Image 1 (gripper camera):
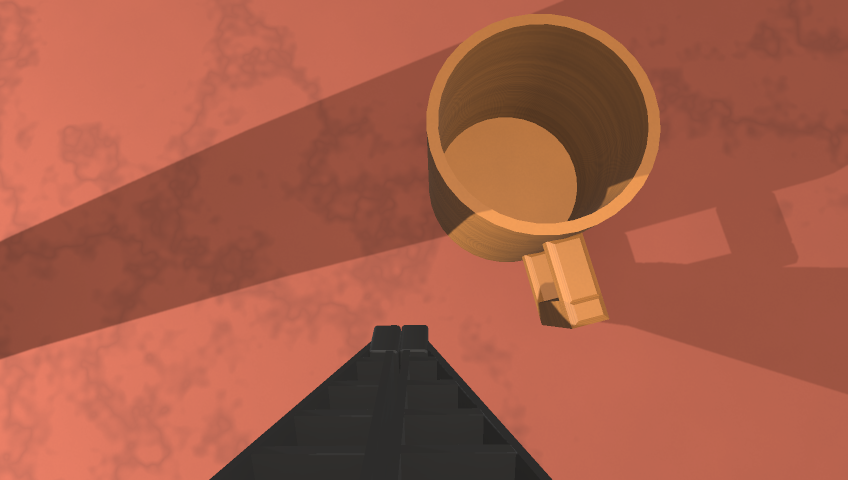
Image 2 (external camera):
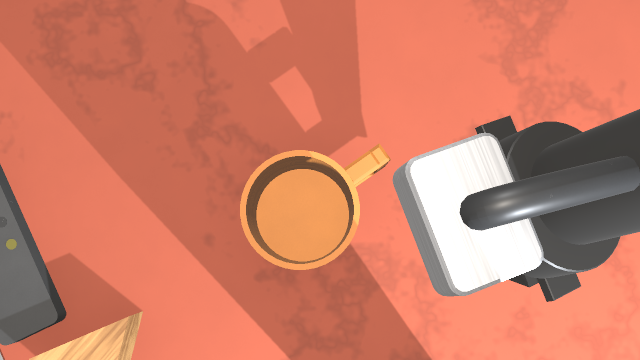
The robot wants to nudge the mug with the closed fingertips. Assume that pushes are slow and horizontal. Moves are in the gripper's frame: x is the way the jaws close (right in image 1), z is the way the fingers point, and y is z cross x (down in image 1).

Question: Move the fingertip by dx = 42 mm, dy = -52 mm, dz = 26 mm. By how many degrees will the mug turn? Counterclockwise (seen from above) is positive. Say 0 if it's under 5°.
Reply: 0

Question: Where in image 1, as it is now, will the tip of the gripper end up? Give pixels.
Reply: [529, 166]

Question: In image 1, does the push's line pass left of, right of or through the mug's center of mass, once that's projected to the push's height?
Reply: Through it

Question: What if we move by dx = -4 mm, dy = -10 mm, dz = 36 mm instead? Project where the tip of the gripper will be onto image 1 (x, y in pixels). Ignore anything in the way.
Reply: [394, 278]

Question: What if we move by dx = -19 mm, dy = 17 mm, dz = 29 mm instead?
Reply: [356, 352]

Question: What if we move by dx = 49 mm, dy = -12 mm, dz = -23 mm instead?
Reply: [589, 358]
